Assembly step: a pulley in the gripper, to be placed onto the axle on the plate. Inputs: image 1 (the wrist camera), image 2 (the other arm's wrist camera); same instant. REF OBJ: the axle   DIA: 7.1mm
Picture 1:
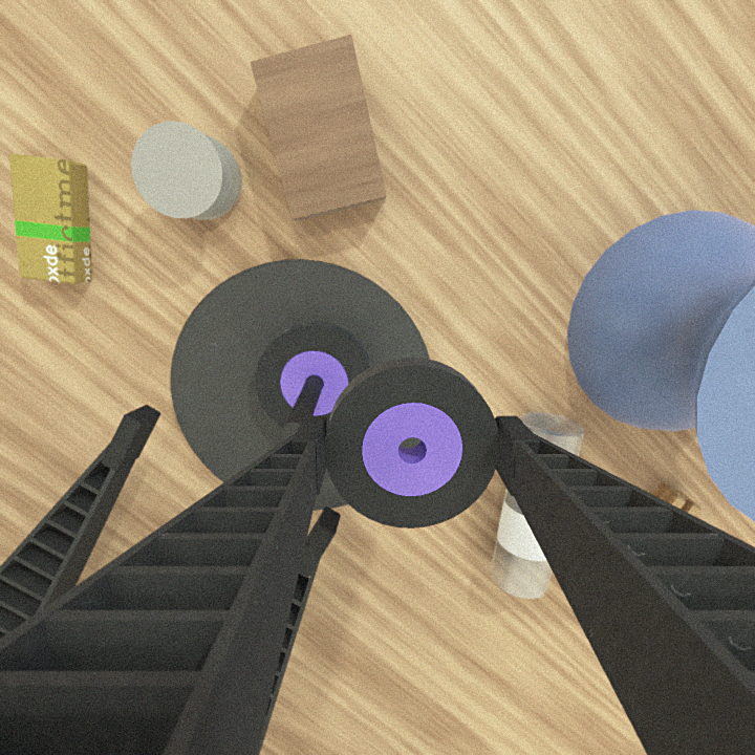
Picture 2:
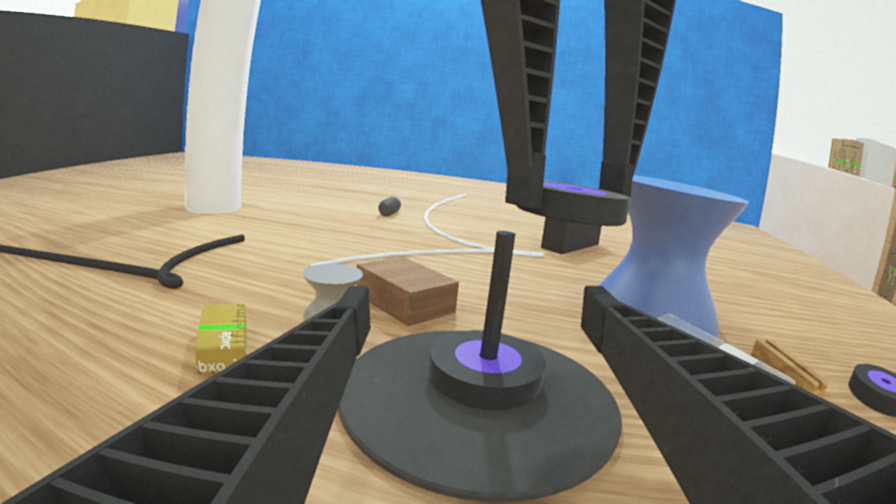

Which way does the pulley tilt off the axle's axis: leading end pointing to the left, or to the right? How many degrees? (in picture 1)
Left, 1°

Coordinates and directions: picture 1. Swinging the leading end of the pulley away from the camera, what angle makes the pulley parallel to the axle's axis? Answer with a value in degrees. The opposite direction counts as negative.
-1

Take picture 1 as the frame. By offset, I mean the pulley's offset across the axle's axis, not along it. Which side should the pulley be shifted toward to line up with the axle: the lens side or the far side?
the far side

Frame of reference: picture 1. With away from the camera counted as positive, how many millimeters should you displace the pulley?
6 mm
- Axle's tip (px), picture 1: (294, 433)
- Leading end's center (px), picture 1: (409, 435)
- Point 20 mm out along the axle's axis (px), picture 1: (281, 463)
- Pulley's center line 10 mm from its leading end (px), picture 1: (412, 449)
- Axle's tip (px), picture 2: (506, 232)
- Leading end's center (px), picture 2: (570, 214)
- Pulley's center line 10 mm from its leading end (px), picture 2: (574, 189)
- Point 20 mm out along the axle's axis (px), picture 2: (513, 177)
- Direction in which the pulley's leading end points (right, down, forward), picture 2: [-0.10, 0.96, 0.24]
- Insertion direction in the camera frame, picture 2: [-0.10, 0.96, 0.27]
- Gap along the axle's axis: 6 mm
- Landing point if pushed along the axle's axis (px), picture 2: (568, 229)
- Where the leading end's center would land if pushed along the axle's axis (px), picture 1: (407, 427)

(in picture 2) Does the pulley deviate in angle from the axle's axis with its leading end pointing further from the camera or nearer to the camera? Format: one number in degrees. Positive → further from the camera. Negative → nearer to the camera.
-2

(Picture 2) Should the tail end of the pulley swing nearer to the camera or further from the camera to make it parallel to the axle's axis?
Nearer
